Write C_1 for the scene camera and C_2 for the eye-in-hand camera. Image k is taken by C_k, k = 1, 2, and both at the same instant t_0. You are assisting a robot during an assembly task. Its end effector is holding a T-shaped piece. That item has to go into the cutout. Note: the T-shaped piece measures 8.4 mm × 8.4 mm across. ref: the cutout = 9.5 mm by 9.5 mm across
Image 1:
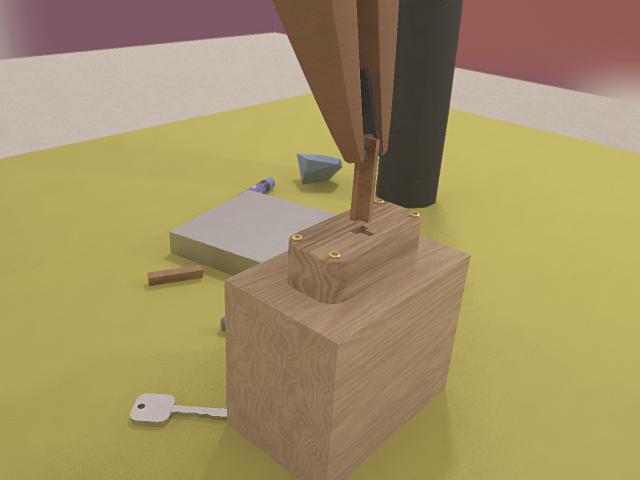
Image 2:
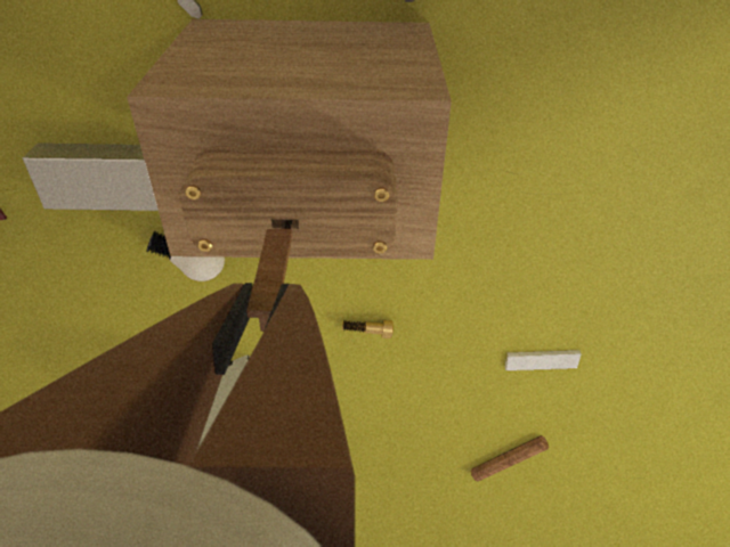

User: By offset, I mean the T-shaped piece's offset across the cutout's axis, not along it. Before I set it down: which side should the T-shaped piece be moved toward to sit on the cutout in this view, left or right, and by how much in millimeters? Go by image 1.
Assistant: Right, 1.2 millimeters
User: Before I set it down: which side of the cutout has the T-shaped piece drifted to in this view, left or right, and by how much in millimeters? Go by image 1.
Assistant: Left, 1.2 millimeters
